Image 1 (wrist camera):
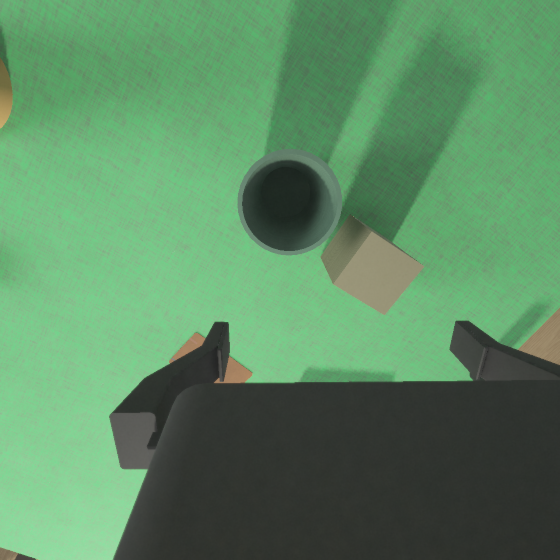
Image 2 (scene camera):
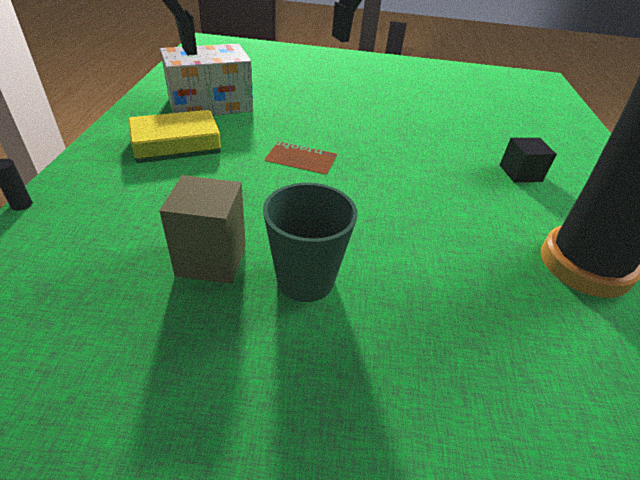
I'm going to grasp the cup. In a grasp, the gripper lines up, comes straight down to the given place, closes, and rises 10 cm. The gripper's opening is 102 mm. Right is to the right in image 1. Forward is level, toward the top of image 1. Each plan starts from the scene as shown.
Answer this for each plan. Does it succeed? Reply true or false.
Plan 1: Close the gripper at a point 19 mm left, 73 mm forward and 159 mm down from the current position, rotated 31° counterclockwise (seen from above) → false
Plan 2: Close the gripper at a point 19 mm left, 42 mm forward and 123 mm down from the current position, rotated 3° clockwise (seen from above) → true
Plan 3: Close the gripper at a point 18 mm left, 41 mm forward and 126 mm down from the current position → true
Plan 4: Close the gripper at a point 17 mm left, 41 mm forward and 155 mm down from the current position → true
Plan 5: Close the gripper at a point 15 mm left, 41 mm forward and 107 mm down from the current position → false
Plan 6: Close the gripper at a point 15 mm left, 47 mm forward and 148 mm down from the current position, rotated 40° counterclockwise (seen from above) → true
